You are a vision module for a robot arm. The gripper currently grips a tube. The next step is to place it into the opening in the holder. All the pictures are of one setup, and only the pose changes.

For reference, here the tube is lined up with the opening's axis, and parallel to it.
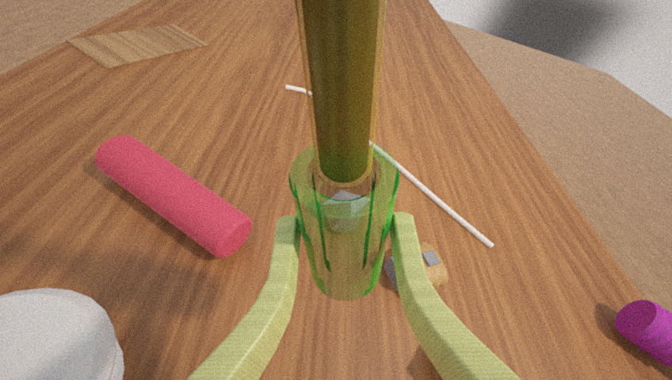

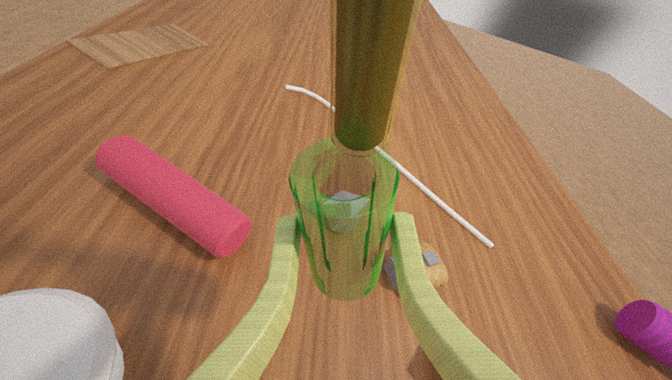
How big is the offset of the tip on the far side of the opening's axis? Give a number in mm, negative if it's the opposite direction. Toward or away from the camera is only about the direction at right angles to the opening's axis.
3.1

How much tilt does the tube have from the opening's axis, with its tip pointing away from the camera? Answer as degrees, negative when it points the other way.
5

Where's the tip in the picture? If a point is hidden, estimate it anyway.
[358, 137]

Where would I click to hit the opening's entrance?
[343, 171]

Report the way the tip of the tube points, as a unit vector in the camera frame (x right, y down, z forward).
[-0.03, 0.57, 0.82]

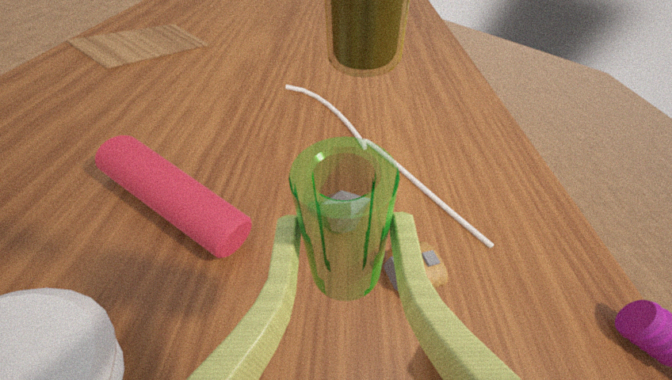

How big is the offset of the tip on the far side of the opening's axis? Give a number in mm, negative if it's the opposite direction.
3.8

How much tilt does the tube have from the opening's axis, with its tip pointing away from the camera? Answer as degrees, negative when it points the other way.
0

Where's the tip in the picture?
[364, 60]

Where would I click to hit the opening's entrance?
[343, 171]

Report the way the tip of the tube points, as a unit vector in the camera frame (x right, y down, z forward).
[0.03, 0.64, 0.77]

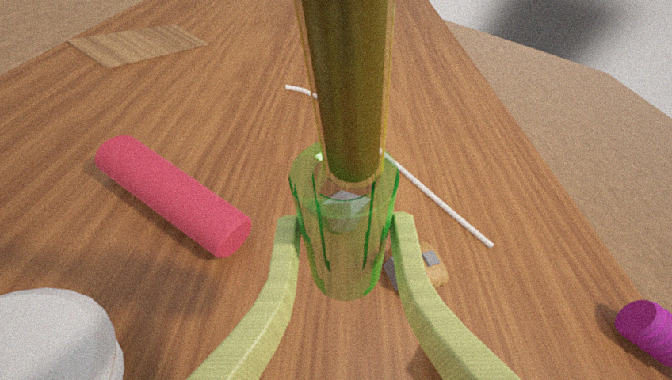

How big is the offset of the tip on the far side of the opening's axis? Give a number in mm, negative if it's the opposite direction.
-2.5

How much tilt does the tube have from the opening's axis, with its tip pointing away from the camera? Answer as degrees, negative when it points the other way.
3

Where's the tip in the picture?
[353, 167]

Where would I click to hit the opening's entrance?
[343, 171]

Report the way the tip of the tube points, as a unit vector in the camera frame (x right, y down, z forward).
[0.08, 0.60, 0.80]

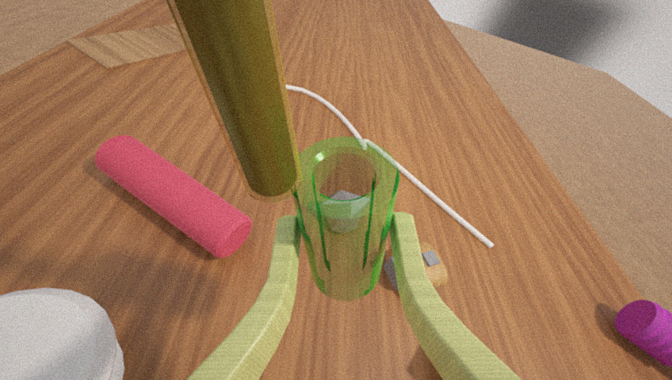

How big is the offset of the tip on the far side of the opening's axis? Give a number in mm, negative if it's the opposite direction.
-0.3

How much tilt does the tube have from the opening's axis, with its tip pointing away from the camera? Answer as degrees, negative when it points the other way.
0

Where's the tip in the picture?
[274, 182]

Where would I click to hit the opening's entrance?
[343, 171]

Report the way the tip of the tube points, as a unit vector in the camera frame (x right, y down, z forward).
[0.02, 0.64, 0.77]

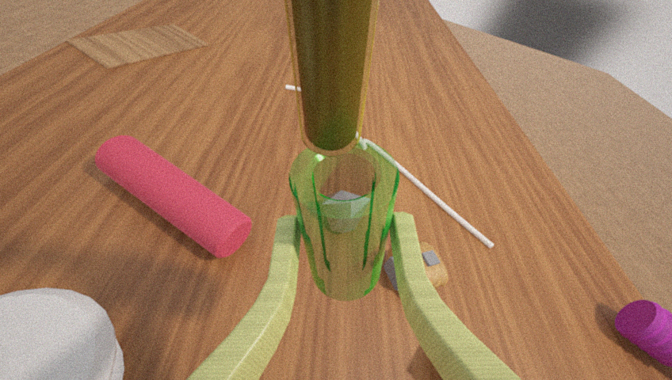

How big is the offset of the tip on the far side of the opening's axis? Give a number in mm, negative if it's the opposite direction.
2.3

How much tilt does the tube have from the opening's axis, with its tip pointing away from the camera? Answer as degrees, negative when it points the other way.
8

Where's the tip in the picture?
[330, 135]

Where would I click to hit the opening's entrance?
[343, 171]

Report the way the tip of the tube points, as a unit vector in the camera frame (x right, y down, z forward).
[-0.03, 0.52, 0.85]

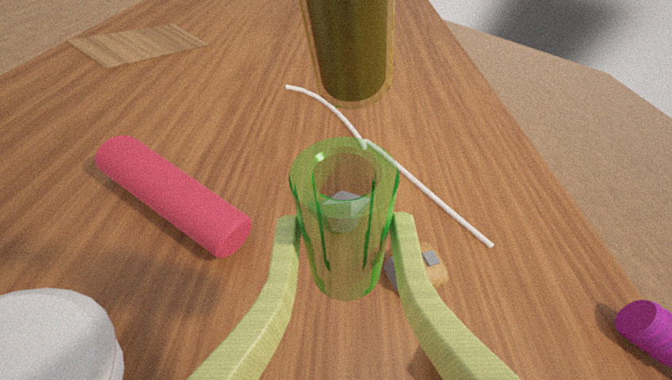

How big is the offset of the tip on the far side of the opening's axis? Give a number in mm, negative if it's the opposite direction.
-0.1

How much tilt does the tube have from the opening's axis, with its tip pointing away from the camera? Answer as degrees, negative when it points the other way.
6

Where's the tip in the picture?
[354, 87]

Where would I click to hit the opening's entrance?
[343, 171]

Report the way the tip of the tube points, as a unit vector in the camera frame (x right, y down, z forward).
[0.12, 0.56, 0.82]

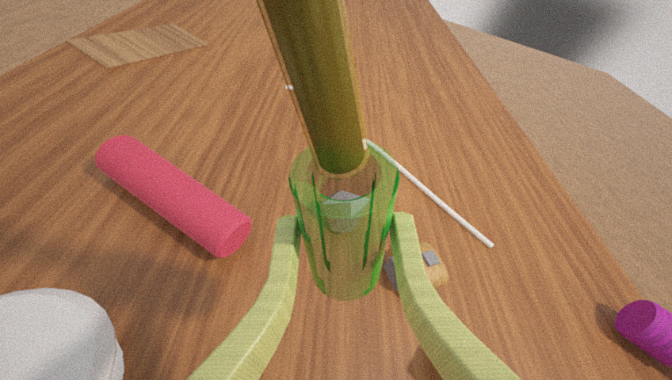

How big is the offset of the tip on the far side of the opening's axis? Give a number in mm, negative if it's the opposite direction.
1.8

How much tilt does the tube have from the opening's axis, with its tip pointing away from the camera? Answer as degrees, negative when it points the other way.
-3

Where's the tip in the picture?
[342, 162]

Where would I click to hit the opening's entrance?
[343, 171]

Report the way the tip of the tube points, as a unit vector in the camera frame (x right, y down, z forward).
[0.20, 0.67, 0.72]
